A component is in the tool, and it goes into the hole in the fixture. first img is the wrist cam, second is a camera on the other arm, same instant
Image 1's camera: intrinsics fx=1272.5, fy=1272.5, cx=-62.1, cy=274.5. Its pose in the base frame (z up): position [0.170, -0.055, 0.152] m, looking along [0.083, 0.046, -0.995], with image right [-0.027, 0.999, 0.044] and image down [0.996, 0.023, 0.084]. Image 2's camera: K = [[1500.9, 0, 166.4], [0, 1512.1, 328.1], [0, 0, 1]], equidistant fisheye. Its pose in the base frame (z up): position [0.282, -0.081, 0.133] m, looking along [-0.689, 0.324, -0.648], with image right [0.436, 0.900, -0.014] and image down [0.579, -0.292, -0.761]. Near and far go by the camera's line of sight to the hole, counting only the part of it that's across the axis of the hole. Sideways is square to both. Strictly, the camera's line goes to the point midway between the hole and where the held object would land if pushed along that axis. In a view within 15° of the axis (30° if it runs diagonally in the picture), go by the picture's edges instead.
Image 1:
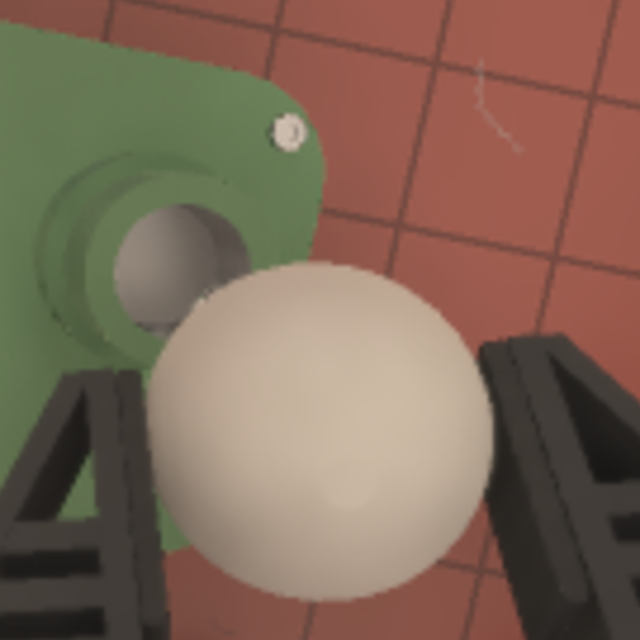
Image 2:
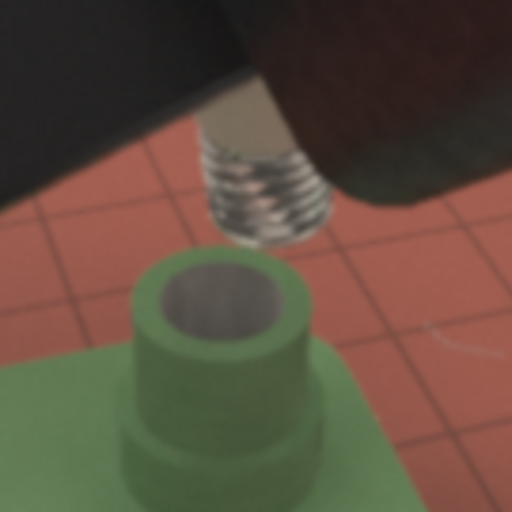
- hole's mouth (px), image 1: (183, 273)
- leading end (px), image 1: (253, 340)
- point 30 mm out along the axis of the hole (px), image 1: (286, 309)
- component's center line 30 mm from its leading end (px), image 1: (327, 453)
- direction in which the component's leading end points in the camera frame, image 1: [0.10, -0.17, 0.98]
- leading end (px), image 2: (271, 207)
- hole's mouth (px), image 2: (221, 300)
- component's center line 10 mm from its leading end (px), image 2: (265, 126)
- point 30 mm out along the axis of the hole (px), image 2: (224, 36)
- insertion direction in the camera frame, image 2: [0.01, 0.76, 0.65]
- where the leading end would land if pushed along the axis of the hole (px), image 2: (267, 317)
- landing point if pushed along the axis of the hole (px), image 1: (211, 320)

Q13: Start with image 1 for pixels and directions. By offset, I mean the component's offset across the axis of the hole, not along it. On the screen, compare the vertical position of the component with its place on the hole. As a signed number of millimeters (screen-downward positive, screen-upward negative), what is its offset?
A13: +3 mm

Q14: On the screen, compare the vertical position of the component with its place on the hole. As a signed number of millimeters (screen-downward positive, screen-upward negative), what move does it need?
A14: -3 mm

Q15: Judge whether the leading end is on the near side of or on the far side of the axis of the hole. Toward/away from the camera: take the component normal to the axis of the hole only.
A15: far side

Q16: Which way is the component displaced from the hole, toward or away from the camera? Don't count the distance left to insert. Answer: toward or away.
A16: away

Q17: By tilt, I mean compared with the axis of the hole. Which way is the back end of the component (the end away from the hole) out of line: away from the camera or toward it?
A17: Toward it

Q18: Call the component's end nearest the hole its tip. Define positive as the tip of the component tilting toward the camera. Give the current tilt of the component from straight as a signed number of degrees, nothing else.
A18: -5.6

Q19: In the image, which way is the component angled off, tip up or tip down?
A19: Tip up

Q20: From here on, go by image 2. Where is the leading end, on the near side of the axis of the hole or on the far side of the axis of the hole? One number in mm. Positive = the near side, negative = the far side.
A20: 2

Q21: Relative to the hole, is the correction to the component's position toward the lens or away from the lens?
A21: Away from the lens
